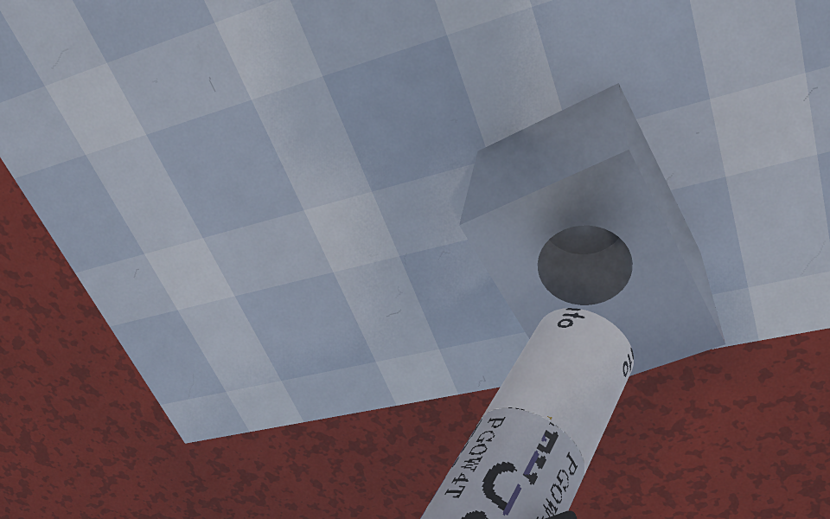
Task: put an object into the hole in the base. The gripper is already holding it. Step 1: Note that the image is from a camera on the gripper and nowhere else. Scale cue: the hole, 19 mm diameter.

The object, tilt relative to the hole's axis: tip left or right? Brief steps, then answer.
Tip at [584, 347]
30 mm back along its center line: [520, 468]
If it were straight, that would be at [587, 467]
The difference has a component of 68.4 px left
At about 6.62 px/mm, that's 68.4 / 6.62 = 10.3 mm
Its back end leans asin(10.3 / 30) = 20° that way, so its tip points right
Answer: right
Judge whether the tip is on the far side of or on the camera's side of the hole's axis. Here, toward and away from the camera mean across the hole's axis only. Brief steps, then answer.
Tip at [584, 347], hole at [584, 266]
Gap along the axis ≈ 23.0 mm
Pushed straight in, it lands at [583, 279]
Its miss has a component of 13.1 px away from the camera
Scale that way ≈ 4.15 px/mm
Offset = 13.1 / 4.15 = 3.2 mm
Answer: far side
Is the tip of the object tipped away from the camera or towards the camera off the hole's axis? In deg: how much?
towards, 5°
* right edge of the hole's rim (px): [632, 265]
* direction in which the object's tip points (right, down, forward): [0.48, -0.56, 0.68]
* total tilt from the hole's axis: 21°
